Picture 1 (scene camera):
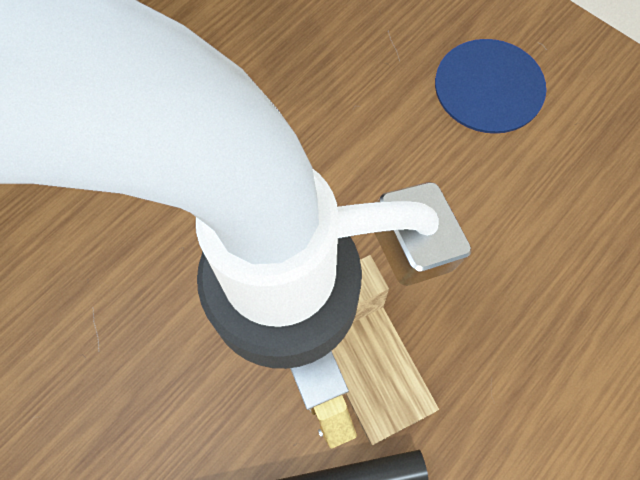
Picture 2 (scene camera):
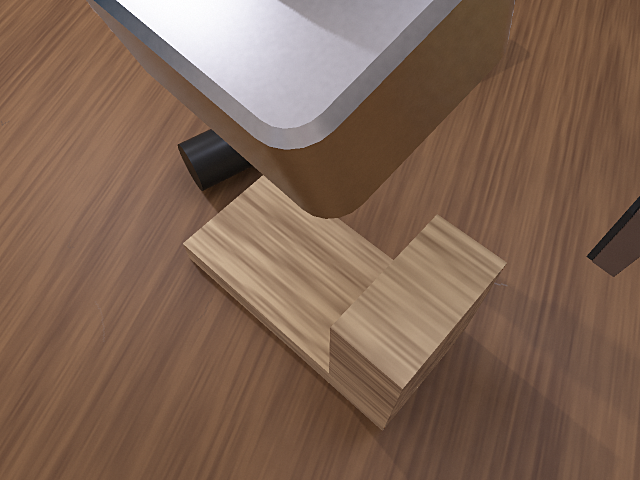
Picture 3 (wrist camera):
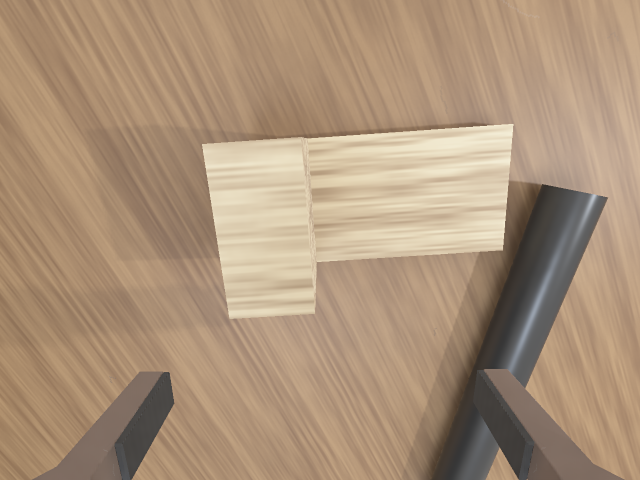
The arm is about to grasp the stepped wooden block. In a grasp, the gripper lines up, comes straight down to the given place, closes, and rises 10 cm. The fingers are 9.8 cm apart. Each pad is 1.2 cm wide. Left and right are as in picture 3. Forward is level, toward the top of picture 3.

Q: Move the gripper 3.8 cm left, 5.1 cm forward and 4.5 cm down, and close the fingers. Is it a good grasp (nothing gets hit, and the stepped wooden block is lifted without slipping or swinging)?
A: Yes.

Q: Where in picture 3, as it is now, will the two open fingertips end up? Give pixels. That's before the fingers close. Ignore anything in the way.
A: [110, 205] and [348, 203]

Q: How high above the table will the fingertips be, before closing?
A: 3.1 cm
